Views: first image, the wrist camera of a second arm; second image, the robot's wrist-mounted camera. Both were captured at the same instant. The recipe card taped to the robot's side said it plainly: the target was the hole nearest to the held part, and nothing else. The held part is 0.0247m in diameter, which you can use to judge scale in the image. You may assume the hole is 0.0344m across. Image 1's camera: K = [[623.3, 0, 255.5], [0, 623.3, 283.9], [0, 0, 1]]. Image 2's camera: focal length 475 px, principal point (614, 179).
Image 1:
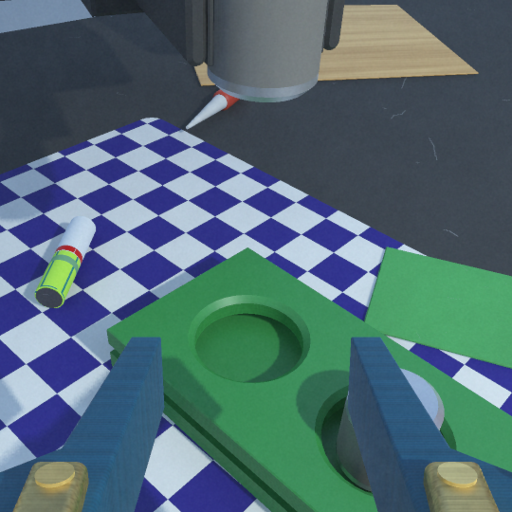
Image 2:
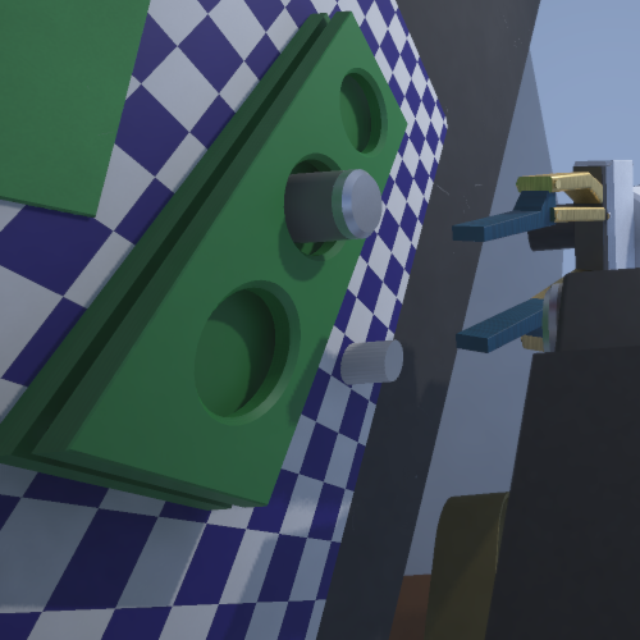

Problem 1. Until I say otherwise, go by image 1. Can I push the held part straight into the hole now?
Yes. It's lined up and straight, so slide it straight in.
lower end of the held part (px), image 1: (262, 82)
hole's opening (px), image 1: (249, 335)
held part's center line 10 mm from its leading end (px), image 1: (264, 37)
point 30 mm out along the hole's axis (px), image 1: (254, 261)
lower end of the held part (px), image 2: (548, 328)
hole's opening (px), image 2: (254, 349)
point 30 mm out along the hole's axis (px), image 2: (360, 341)
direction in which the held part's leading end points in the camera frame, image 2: [-1.00, 0.07, 0.01]
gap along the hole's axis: 82.8 mm
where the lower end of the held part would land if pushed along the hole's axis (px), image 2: (259, 350)
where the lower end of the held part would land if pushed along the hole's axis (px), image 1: (246, 339)

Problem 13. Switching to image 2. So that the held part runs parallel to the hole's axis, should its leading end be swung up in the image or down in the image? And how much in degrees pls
0.1° down
